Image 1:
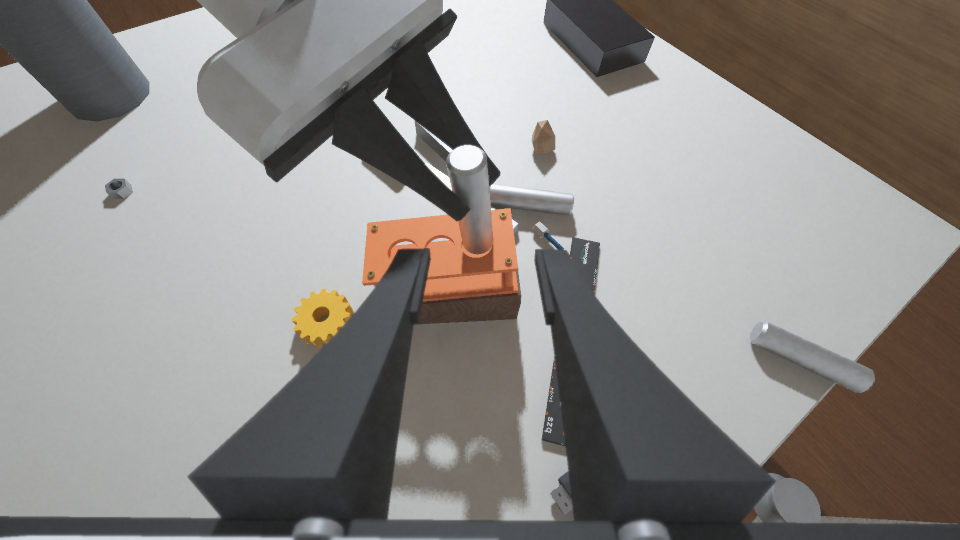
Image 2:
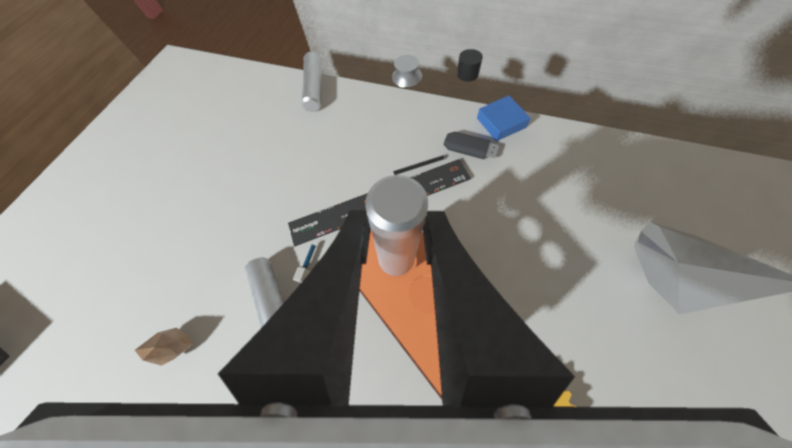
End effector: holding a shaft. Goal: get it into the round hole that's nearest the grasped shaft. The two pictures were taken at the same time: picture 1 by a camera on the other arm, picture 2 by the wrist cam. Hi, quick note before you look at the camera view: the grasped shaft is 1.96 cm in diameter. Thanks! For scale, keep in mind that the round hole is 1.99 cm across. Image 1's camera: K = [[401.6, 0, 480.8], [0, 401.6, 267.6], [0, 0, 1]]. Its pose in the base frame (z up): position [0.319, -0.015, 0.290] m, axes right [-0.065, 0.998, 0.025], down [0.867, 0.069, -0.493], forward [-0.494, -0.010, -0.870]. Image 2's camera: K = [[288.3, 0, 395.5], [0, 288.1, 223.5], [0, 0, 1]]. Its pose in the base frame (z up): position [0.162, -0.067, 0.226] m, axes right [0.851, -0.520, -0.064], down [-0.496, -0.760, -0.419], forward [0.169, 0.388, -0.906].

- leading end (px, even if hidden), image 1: (478, 242)
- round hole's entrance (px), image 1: (476, 244)
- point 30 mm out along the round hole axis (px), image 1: (472, 216)
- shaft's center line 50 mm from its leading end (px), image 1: (471, 191)
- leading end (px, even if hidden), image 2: (396, 259)
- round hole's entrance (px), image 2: (399, 259)
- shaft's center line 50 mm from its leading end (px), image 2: (396, 227)
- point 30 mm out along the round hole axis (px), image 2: (399, 244)
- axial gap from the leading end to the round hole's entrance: 0 mm
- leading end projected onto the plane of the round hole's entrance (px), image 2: (396, 259)
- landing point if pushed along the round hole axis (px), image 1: (478, 242)
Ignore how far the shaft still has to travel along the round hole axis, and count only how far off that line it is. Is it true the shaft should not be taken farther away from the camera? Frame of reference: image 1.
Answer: Yes
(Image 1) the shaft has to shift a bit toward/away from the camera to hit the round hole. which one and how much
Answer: toward, 1 mm
